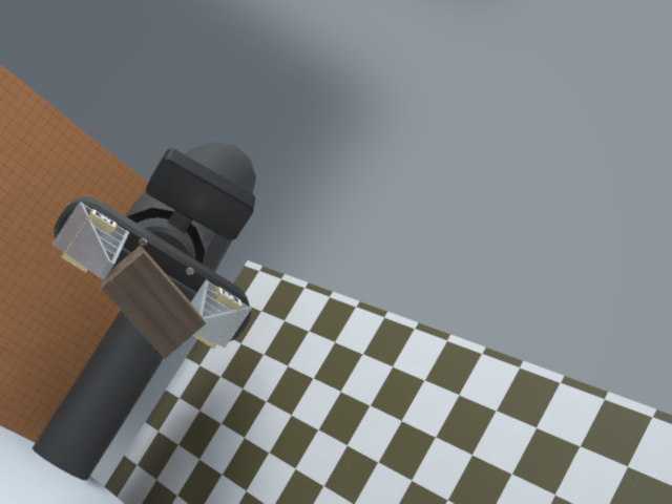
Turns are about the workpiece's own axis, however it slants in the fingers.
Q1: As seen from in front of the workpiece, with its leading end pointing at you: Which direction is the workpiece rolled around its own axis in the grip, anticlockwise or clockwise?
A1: clockwise
